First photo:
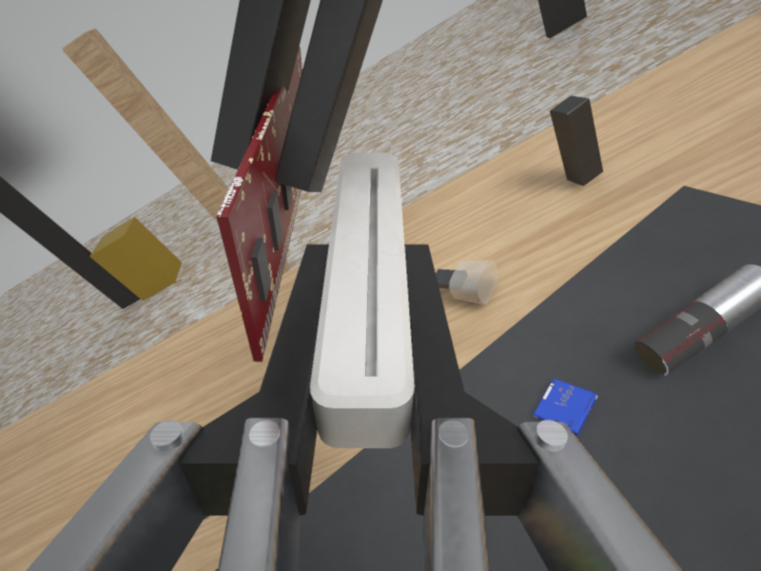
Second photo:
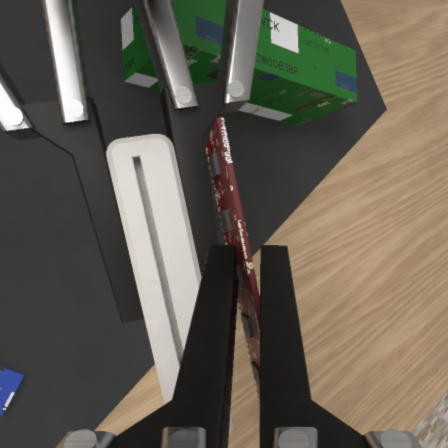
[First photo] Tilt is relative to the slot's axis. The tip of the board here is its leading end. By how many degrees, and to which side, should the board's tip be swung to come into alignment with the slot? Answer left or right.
2 degrees, right

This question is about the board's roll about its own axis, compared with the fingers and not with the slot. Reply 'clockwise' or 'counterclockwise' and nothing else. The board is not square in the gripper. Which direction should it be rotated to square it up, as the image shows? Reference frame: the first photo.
clockwise

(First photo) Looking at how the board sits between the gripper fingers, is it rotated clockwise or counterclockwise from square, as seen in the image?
Counterclockwise

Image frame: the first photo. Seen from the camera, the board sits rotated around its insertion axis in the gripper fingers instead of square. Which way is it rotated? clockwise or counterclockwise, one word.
counterclockwise

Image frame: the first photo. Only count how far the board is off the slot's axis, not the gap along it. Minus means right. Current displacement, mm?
20.0 mm

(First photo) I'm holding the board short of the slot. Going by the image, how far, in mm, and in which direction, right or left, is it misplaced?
20.0 mm, left

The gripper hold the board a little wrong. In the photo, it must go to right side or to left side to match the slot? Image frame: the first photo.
Right side

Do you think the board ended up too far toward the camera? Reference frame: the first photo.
No
